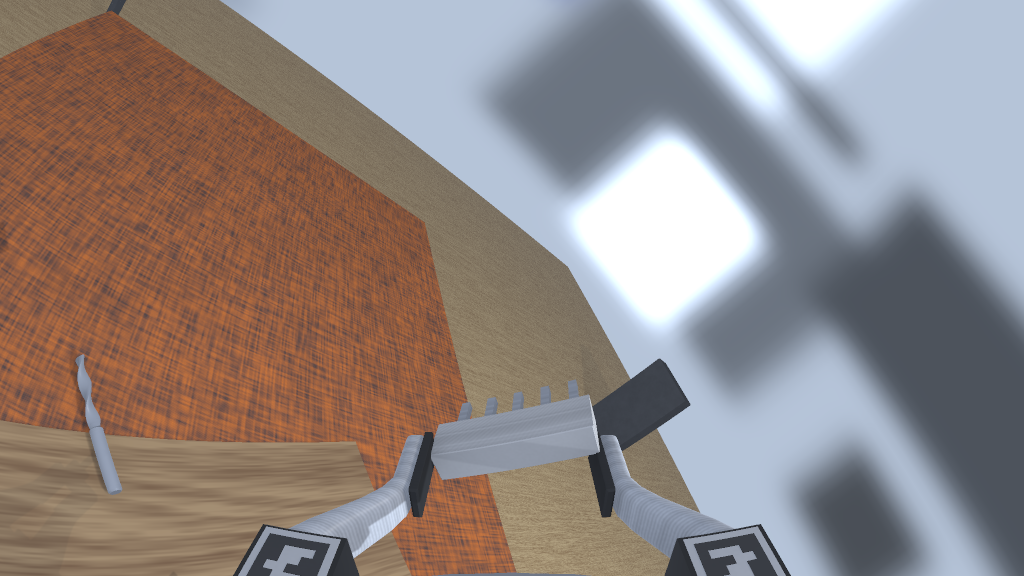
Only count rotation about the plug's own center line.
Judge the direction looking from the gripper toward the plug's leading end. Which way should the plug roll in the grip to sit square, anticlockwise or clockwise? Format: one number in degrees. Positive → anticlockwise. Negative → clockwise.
-16
